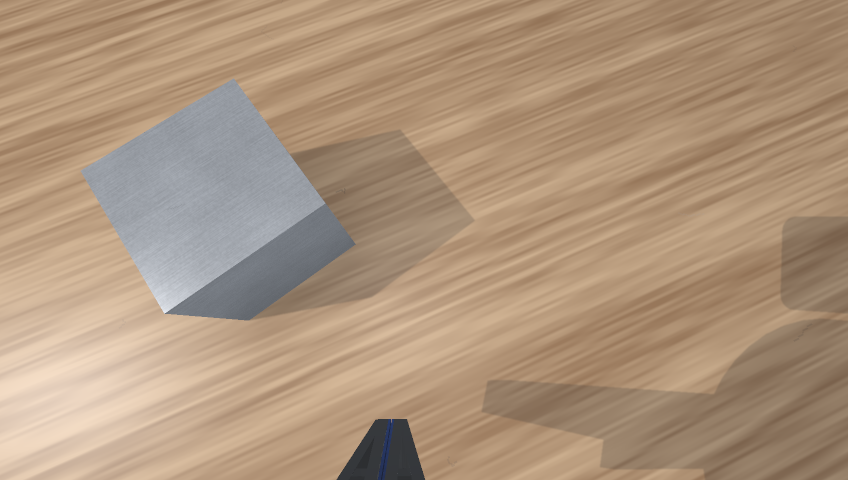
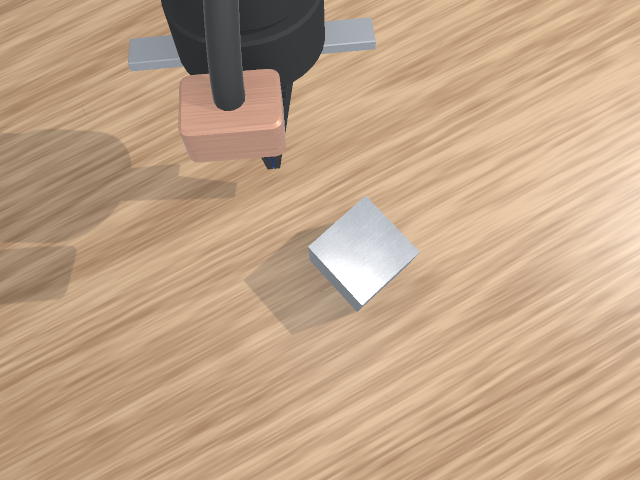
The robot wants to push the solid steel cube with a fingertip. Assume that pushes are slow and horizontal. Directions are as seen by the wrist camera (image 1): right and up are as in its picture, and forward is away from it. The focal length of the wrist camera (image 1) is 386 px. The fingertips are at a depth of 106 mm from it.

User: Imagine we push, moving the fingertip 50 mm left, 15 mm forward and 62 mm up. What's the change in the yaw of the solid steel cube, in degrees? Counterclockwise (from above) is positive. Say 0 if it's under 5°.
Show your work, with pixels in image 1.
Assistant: The push goes from [391, 438] to [236, 216].
In image 1, it goes mostly up.
The center of mass is at [242, 214]. Projected to the push's height, it's at [225, 202].
The push's line passes through the center of mass.
Pushing up, through the center of mass, slides it with almost no turn.
Answer: 0

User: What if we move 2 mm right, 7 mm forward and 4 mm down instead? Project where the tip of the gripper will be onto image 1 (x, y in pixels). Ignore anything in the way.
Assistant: [401, 440]
